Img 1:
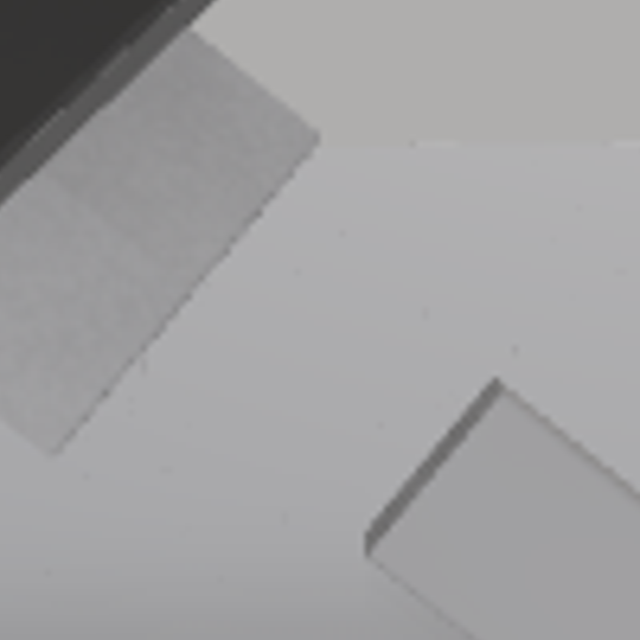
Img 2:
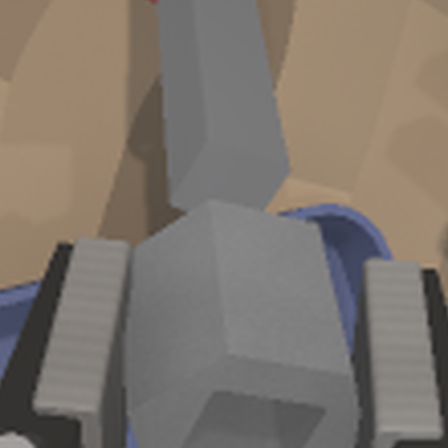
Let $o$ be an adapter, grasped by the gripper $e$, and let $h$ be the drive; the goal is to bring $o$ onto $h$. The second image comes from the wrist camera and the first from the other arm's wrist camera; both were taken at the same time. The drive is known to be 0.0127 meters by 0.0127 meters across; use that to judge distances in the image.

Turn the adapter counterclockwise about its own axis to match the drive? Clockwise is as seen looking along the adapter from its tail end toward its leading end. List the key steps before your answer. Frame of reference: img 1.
Across its leading end, its midline runs from (53, 459) to (316, 146)
Matched to the drive, that would run from (54, 457) to (316, 145)
So it's rolled about 7° counterclockwise
So: no

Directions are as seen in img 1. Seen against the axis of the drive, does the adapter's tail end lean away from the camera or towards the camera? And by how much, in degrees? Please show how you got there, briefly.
If it were straight, the adapter would be seen about 90° from end-on
It's seen about 90° from end-on
Its tail end leans 90 - 90 = 0°
So: 0°

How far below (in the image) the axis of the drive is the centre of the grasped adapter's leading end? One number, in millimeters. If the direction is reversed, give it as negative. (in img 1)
+1.4

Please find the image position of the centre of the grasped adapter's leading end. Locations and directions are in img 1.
(186, 301)

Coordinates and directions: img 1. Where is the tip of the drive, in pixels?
(431, 464)

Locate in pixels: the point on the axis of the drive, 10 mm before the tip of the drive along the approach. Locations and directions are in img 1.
(299, 360)

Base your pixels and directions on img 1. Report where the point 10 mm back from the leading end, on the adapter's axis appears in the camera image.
(49, 193)

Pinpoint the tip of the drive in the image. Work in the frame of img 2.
(230, 186)

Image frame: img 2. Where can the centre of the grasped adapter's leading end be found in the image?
(228, 279)

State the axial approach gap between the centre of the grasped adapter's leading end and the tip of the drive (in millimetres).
17.3 mm

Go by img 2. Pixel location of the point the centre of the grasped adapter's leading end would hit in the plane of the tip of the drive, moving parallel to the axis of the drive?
(217, 191)

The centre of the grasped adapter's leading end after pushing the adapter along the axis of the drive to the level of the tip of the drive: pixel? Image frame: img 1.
(415, 481)
